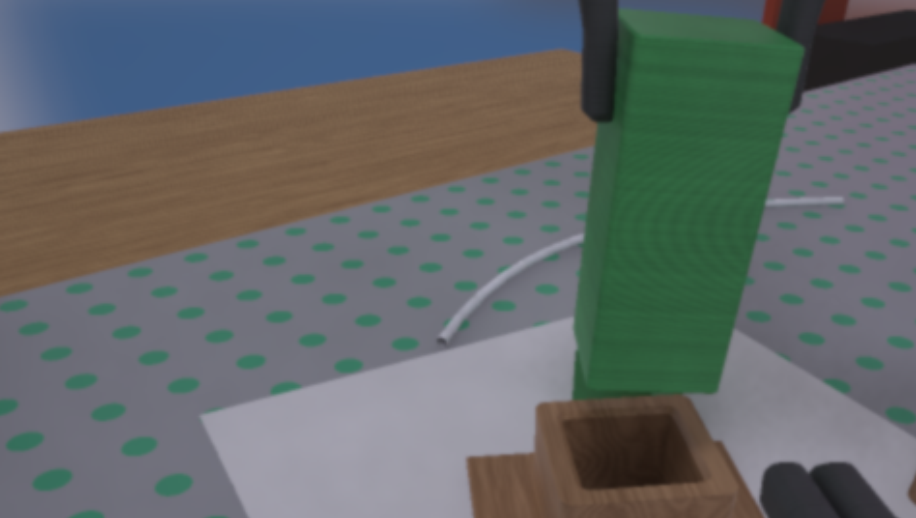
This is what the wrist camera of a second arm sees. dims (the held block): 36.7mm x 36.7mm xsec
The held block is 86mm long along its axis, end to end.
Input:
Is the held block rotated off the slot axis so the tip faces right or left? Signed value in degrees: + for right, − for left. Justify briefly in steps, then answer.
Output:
Tip at (641,359)
50 mm back along its center line: (673,186)
If it were straight, that would be at (663,185)
The difference has a component of 9.7 px right
At about 4.01 px/mm, that's 9.7 / 4.01 = 2.4 mm
Its top leans asin(2.4 / 50) = 3° that way, so its tip points left
So: -3
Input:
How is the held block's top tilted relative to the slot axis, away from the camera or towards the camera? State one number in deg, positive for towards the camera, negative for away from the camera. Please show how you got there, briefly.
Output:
If it were straight, the held block would be seen about 60° from end-on
It's seen about 61° from end-on
Its top leans 61 - 60 = 1° away from the camera, so its tip points towards the camera
So: -1
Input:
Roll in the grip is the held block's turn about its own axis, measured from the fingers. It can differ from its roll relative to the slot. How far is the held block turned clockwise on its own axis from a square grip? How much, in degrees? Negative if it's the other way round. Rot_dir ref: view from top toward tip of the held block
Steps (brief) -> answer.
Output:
Across its tip, its midline runs from (580,357) to (701,361)
Square in the fingers, that would run from (581,359) to (700,358)
So it's rolled about 4° clockwise
So: 4
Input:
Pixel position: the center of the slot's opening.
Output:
(630,444)
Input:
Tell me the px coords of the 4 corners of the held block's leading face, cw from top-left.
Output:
(574,327), (687,332), (716,394), (588,390)
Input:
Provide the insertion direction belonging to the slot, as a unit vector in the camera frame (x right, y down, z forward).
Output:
[-0.03, 0.80, 0.60]
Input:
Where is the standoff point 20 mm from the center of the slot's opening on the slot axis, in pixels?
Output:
(637,390)
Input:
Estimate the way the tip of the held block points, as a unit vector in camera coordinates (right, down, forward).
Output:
[-0.08, 0.80, 0.59]
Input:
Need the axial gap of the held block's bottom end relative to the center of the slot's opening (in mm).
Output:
30.5 mm
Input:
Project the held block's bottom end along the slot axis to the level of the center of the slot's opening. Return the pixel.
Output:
(630,444)
